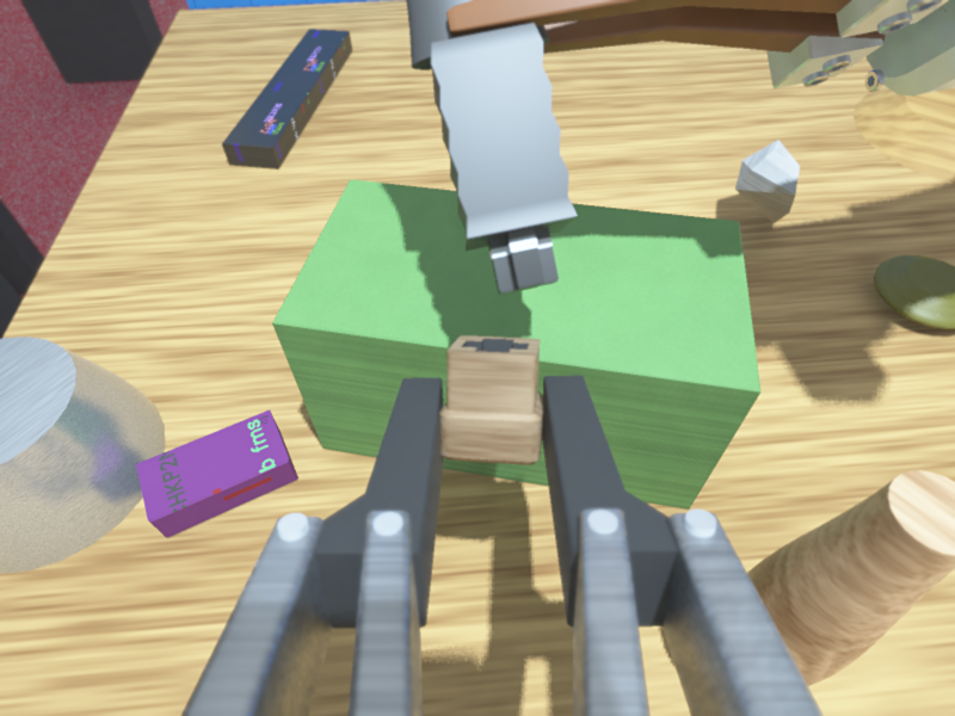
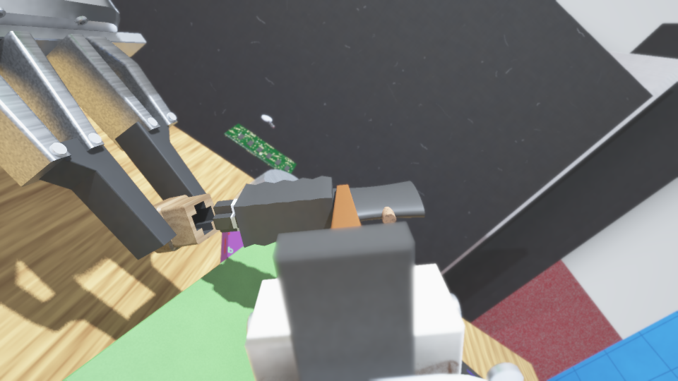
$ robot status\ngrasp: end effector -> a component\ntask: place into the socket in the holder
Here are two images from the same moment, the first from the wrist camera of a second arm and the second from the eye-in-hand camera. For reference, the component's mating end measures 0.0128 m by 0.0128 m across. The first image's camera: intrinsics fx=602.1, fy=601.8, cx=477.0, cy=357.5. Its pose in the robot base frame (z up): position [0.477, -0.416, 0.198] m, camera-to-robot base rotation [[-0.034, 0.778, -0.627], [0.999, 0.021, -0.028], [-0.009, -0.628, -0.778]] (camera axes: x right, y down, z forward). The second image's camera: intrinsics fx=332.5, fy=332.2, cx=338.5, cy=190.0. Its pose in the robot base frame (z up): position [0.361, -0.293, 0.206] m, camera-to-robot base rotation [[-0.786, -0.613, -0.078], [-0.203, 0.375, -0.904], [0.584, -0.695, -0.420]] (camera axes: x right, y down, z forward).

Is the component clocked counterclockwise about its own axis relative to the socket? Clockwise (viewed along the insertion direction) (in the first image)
Yes

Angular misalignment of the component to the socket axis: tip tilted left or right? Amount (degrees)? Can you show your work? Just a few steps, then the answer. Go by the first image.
Tip at (528, 288)
50 mm back along its center line: (481, 55)
If it were straight, that would be at (536, 34)
The difference has a component of 55.4 px left
At about 4.89 px/mm, that's 55.4 / 4.89 = 11.3 mm
Its tail end leans asin(11.3 / 50) = 13° that way, so its tip points right
Answer: Right, 13 deg

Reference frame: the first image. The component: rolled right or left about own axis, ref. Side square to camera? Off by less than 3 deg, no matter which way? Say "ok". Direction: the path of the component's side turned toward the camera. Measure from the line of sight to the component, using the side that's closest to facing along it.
Right

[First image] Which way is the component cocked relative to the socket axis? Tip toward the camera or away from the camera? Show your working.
If it were straight, the component would be seen about 84° from end-on
It's seen about 92° from end-on
Its tail end leans 92 - 84 = 8° away from the camera, so its tip points toward the camera
Answer: Toward

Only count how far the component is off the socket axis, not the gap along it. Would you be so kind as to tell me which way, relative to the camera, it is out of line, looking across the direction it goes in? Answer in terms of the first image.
Toward the camera

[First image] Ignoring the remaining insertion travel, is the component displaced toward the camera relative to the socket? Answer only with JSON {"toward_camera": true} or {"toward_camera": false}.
{"toward_camera": true}
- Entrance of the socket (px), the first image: (495, 345)
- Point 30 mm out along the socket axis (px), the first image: (498, 207)
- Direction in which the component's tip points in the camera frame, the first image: [0.20, 0.98, 0.05]
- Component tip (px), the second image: (218, 217)
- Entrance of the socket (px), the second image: (204, 217)
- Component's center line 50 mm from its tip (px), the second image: (332, 205)
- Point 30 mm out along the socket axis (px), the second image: (260, 208)
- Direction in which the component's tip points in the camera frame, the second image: [-1.00, 0.10, 0.02]
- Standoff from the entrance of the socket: 13.1 mm
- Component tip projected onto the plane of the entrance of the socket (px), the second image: (193, 221)
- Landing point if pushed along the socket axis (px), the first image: (526, 347)
